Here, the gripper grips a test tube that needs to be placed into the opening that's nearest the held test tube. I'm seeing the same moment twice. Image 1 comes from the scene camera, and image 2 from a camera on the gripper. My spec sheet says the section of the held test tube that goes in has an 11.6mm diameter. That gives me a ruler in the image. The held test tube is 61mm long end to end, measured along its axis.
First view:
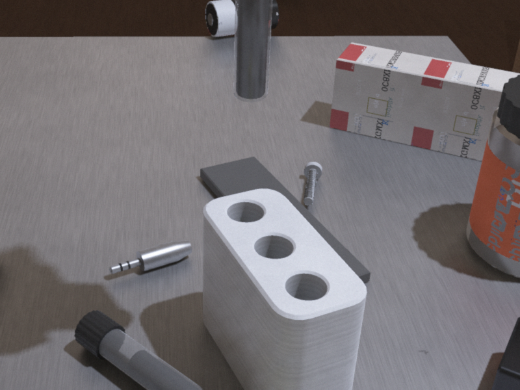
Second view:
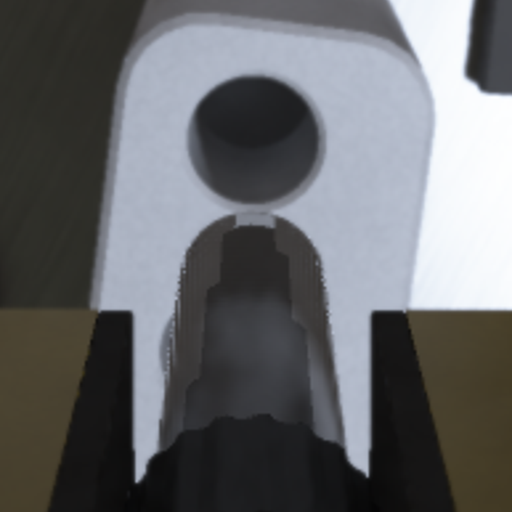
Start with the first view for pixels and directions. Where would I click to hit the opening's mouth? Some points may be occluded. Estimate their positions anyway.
[245, 210]
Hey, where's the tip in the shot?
[250, 95]
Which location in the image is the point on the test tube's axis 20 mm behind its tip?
[252, 39]
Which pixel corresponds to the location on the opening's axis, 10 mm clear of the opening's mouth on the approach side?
[246, 187]
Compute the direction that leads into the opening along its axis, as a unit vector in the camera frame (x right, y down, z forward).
[-0.04, 0.84, 0.54]
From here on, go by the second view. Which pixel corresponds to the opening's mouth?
[252, 141]
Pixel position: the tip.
[251, 279]
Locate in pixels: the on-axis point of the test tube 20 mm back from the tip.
[251, 363]
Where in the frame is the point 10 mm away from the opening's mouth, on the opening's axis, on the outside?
[252, 164]
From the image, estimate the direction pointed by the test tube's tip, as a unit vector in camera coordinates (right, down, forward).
[0.00, -0.14, 0.99]
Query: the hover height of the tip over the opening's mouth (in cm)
4.7
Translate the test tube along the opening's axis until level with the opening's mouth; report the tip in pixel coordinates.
[251, 145]
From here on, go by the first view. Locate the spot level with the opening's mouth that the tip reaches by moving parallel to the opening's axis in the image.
[245, 211]
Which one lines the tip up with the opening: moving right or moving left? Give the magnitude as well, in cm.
0.0 cm
